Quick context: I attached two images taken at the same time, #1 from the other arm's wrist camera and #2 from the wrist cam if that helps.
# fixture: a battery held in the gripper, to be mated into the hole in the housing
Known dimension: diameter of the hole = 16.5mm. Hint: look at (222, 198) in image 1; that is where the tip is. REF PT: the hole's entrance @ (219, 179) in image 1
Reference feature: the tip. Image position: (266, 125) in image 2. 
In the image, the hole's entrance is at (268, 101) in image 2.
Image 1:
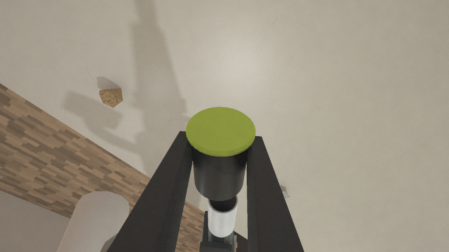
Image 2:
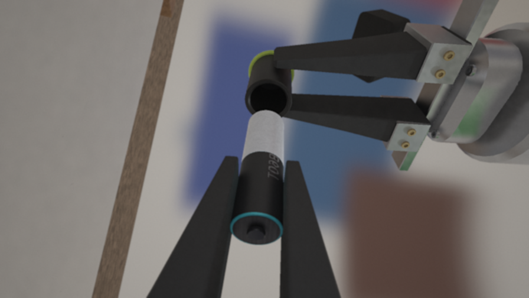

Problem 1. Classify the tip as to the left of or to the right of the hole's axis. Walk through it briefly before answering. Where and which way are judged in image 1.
Tip at (222, 198), hole at (219, 179)
Gap along the axis ≈ 15.2 mm
Pushed straight in, it lands at (224, 180)
Its miss has a component of 5.1 px right
Scale that way ≈ 2.33 px/mm
Offset = 5.1 / 2.33 = 2.2 mm
Answer: right
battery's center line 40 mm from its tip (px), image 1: (220, 235)
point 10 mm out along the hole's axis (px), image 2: (266, 113)
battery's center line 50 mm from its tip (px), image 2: (256, 231)
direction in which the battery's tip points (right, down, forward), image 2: [0.06, -0.63, 0.77]
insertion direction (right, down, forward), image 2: [0.06, -0.63, 0.77]
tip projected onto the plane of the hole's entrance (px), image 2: (268, 105)
